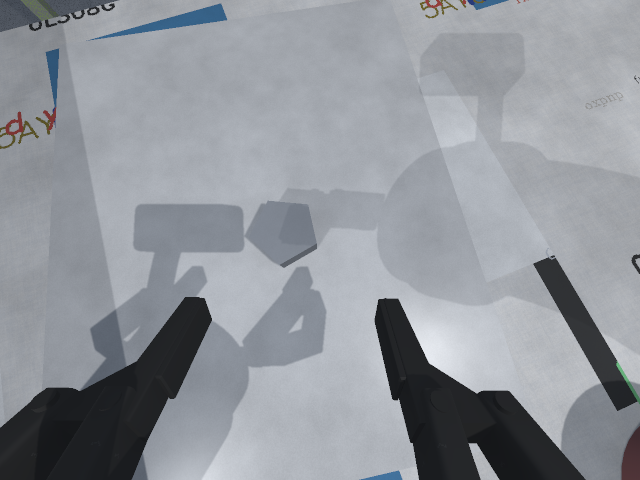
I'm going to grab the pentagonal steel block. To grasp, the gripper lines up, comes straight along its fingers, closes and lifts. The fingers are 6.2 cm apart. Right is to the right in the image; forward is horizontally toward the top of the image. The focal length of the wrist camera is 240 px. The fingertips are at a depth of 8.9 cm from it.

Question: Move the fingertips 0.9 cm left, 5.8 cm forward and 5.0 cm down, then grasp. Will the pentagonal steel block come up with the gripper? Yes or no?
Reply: No

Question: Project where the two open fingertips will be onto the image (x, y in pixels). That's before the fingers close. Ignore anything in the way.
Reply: (239, 208) and (337, 208)

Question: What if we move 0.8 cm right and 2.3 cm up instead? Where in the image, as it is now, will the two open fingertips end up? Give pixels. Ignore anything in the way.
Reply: (201, 313) and (425, 315)

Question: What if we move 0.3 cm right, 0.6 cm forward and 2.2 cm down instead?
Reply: (238, 291) and (371, 292)

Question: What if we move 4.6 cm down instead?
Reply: (246, 303) and (356, 304)
